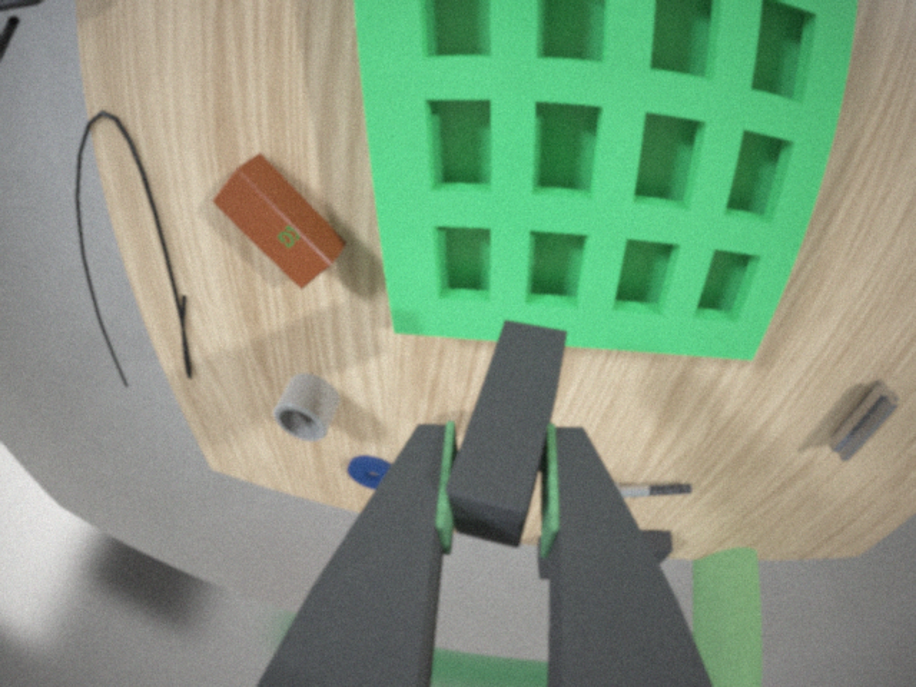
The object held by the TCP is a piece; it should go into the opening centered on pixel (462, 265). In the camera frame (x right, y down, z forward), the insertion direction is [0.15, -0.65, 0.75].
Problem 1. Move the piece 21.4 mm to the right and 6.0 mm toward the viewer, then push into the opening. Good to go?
Not yet. That move goes the wrong way. Swing the piece's rear end 9° to the right and 8° toward the viewer, pivoting on its tip. Move the piece 21.4 mm to the left and 6.0 mm toward the viewer. Then guide it straight in.
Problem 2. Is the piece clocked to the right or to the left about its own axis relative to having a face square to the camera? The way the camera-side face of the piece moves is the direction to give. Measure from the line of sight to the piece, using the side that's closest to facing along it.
left
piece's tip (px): (533, 356)
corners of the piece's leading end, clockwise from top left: (507, 319), (565, 330), (555, 388), (506, 378)
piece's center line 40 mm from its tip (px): (489, 509)
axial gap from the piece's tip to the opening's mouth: 26.8 mm
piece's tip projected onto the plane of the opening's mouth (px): (535, 293)
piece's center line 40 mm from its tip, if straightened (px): (525, 503)
